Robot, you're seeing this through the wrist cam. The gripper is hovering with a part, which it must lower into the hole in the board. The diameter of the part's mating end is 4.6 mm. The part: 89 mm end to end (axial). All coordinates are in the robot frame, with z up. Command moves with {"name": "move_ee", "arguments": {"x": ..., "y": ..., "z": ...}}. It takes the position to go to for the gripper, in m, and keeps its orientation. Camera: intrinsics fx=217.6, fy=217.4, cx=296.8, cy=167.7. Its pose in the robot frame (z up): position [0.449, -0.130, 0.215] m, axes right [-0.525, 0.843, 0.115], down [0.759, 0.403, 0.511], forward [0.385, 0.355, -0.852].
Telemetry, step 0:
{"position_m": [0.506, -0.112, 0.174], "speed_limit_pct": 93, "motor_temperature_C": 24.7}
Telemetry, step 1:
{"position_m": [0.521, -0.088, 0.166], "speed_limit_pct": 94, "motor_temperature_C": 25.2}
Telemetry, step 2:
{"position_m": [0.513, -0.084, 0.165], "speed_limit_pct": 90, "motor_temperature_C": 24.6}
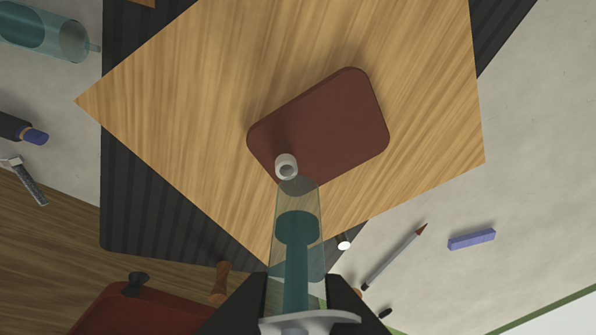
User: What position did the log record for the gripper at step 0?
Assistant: [0.506, -0.112, 0.174]
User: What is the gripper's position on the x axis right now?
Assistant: 0.513
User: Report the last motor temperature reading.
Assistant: 24.6 C
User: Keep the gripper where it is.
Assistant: {"name": "move_ee", "arguments": {"x": 0.513, "y": -0.084, "z": 0.165}}
